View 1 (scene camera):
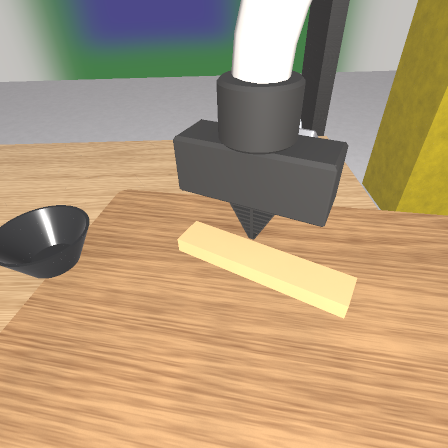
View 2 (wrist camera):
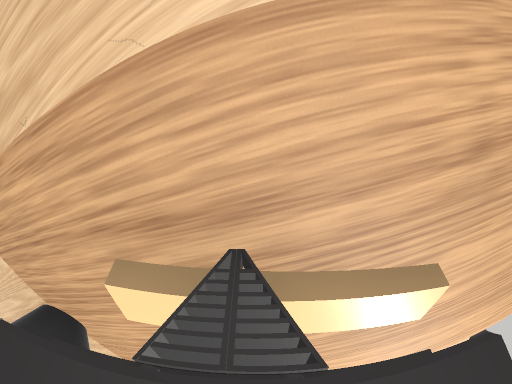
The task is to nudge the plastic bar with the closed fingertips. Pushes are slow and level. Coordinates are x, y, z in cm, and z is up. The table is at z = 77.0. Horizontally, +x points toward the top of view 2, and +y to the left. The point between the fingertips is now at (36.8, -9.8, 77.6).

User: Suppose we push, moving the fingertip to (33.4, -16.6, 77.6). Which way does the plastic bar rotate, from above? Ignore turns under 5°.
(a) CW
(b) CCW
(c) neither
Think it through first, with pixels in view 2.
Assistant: The push goes from (237, 256) to (366, 294).
In view 2, it goes mostly right.
The center of mass is at (286, 305).
The push's line passes above the center of mass.
Pushing right, above the center of mass, turns it clockwise.
Answer: a

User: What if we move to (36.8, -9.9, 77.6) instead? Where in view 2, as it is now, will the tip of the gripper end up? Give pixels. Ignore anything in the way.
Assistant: (240, 256)

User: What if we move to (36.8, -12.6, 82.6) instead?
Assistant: (322, 371)

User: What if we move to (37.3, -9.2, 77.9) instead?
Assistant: (221, 254)

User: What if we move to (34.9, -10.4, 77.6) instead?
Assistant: (252, 283)

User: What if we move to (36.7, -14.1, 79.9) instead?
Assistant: (348, 301)

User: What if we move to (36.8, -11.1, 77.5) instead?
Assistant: (268, 254)
